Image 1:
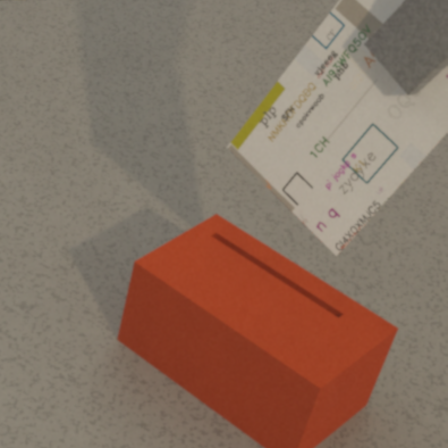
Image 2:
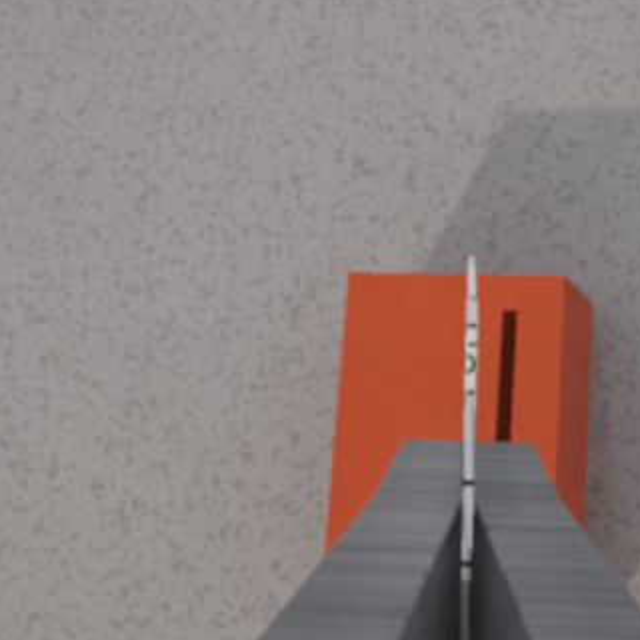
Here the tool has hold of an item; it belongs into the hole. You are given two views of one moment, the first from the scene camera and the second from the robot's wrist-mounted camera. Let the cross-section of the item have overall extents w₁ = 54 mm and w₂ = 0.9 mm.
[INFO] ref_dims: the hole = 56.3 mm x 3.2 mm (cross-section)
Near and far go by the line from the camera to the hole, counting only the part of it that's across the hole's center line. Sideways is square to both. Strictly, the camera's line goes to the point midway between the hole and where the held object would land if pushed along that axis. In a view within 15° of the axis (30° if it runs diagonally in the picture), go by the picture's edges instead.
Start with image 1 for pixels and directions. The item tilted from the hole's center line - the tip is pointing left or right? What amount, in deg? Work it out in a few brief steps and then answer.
Tip at [280, 200]
50 mm back along its center line: [373, 88]
If it were straight, that would be at [319, 73]
The difference has a component of 56.3 px right
At about 3.23 px/mm, that's 56.3 / 3.23 = 17.4 mm
Its rear end leans asin(17.4 / 50) = 20° that way, so its tip points left
Answer: Left, 20°

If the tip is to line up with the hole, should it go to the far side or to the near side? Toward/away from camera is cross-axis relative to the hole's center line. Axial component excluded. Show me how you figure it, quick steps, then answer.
Image 1: tip at [280, 200], hole at [275, 273]
Image 2: tip at [466, 409], hole at [502, 450]
Let g be the gap along the axis, d the offset away from image 1's camera, and s the offset to the right in image 1
s ≈ -5.7 mm
In image 1 it looks 24.4 mm out along the axis: 0.8 g + 0.6 d = 24.4
In image 2 it looks 6.9 mm out along the axis: 0.23 g - 0.85 d - 0.48 s = 6.9
Solving: g = 28.4 mm, d = 2.8 mm
Answer: Near side
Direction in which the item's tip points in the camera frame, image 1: [-0.46, 0.68, 0.57]
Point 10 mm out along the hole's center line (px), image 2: [490, 448]
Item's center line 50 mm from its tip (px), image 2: [466, 492]
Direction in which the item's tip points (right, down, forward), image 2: [0.01, -0.06, 1.00]
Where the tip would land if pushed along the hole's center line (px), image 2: [503, 418]
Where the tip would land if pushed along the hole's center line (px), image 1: [261, 264]

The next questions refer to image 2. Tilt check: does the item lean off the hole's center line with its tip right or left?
Left

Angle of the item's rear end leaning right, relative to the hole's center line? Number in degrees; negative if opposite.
14
